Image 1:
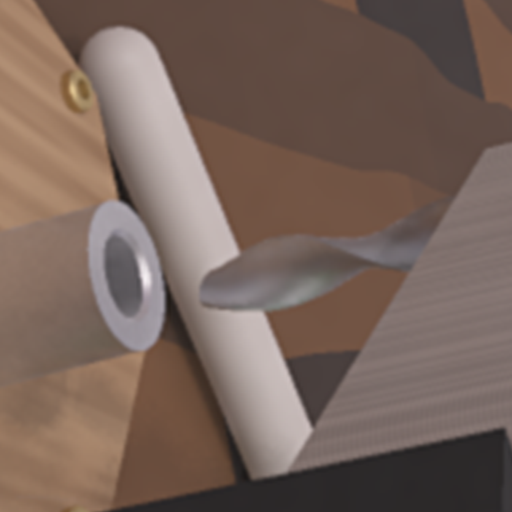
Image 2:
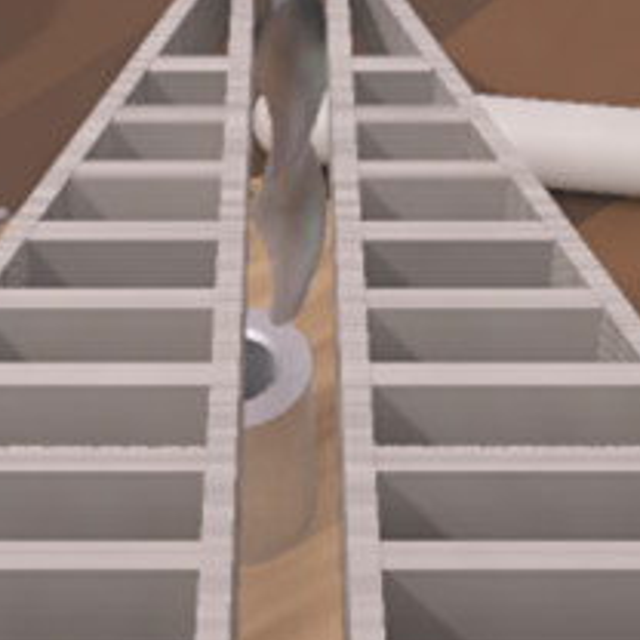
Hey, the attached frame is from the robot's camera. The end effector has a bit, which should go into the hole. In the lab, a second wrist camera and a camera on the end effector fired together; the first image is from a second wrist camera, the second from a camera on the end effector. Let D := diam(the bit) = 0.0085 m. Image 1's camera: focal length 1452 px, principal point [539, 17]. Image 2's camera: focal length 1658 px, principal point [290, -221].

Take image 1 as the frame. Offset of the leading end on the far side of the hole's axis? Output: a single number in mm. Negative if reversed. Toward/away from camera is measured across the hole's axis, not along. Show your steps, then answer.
Image 1: leading end at [210, 288], hole at [127, 275]
Image 2: leading end at [288, 299], hole at [233, 364]
Let g be the gap along the axis, d the offset away from image 1's camera, and s the offset downward in image 1
s ≈ 4.0 mm
In image 1 it looks 8.9 mm out along the axis: 0.9 g + 0.44 d - 0.01 s = 8.9
In image 2 it looks 6.8 mm across the axis (right is positive): 0.62 d + 0.79 s = 6.8
Solving: g = 7.1 mm, d = 5.9 mm
Final answer: 5.9
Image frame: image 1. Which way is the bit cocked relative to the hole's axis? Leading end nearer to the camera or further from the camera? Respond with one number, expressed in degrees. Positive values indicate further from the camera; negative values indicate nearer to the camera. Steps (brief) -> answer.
Leading end at [210, 288]
20 mm back along its center line: [370, 251]
If it were straight, that would be at [367, 246]
The difference has a component of 1.0 px further from the camera
At about 2.52 px/mm, that's 1.0 / 2.52 = 0.4 mm
Its rear end leans asin(0.4 / 20) = 1° that way, so its leading end points nearer to the camera
Final answer: -1
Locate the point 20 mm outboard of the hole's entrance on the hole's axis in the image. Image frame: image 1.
[287, 232]
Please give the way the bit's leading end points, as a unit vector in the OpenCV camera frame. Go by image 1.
[-0.96, 0.24, 0.13]
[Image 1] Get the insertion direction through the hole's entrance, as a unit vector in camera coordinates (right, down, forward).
[-0.95, 0.27, 0.14]
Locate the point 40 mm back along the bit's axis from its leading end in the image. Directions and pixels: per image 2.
[288, 9]
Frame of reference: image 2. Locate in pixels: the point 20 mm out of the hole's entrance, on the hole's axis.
[223, 231]
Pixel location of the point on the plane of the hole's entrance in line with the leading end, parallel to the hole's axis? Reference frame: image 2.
[291, 344]
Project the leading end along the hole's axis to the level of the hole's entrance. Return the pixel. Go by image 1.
[157, 302]
